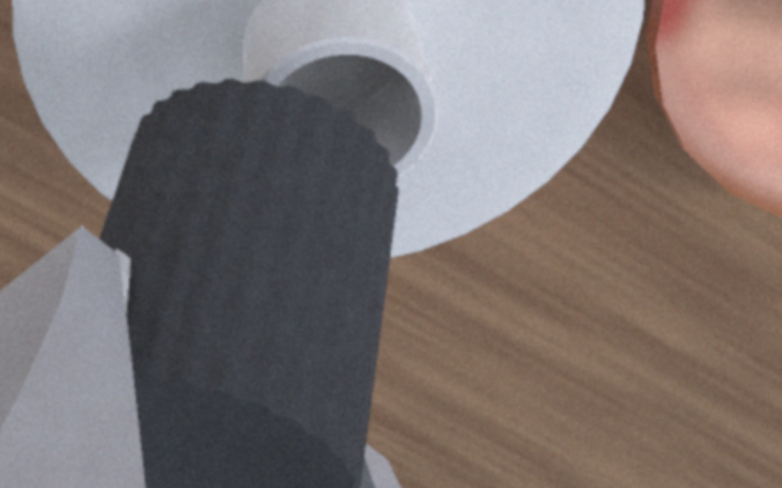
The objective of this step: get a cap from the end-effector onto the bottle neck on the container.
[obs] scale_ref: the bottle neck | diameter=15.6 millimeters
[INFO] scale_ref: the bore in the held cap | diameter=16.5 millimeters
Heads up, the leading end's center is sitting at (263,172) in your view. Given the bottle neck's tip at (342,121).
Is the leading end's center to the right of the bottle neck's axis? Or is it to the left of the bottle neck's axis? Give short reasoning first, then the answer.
Leading end at (263,172), bottle neck at (342,121)
Gap along the axis ≈ 4.7 mm
Pushed straight on, it lands at (261,136)
Its miss has a component of 83.1 px left
Scale that way ≈ 12.32 px/mm
Offset = 83.1 / 12.32 = 6.7 mm
=> Left
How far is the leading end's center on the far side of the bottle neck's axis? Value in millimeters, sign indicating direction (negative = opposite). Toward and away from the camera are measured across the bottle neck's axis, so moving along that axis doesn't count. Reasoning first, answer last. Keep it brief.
Leading end at (263,172), bottle neck at (342,121)
Gap along the axis ≈ 4.7 mm
Pushed straight on, it lands at (261,136)
Its miss has a component of 6.0 px to the far side
Scale that way ≈ 10.02 px/mm
Offset = 6.0 / 10.02 = 0.6 mm
=> 0.6
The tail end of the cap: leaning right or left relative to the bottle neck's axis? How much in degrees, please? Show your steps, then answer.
Leading end at (263,172)
20 mm back along its center line: (209,404)
If it were straight, that would be at (277,365)
The difference has a component of 75.3 px left
At about 15.25 px/mm, that's 75.3 / 15.25 = 4.9 mm
Its tail end leans asin(4.9 / 20) = 14° that way, so its leading end points right
=> 14° left
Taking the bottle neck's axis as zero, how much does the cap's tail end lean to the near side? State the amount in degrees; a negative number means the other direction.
-12
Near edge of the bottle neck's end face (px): (334,40)
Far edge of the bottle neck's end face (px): (350,196)
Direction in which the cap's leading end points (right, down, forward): [0.22, -0.67, 0.71]
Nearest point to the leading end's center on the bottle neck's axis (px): (349,156)
